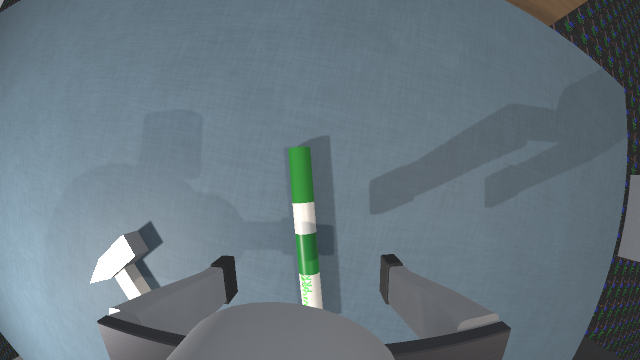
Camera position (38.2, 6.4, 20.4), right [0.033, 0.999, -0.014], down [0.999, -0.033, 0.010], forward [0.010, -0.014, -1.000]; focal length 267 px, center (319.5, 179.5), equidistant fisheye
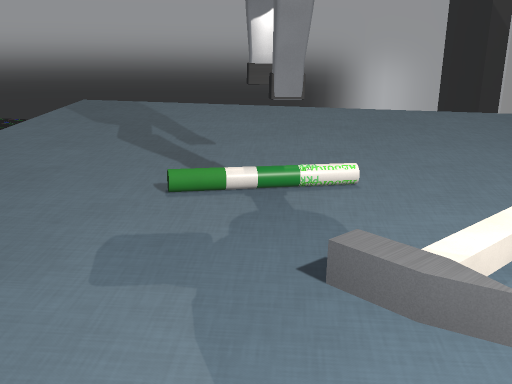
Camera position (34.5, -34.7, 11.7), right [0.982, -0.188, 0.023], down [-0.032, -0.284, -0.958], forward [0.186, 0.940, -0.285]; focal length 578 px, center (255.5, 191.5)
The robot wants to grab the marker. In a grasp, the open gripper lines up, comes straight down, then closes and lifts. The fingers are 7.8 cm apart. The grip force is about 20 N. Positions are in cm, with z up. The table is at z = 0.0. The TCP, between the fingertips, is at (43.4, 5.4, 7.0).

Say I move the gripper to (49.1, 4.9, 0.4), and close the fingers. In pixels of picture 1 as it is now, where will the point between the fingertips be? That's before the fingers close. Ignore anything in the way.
(309, 310)

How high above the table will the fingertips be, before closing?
0.4 cm

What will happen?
It's held firmly, and lifts cleanly.

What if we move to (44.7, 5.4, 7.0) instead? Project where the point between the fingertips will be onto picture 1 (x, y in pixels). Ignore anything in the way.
(308, 298)

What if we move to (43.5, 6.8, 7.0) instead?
(333, 278)

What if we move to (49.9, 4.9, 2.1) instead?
(309, 328)

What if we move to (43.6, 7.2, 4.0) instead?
(339, 261)
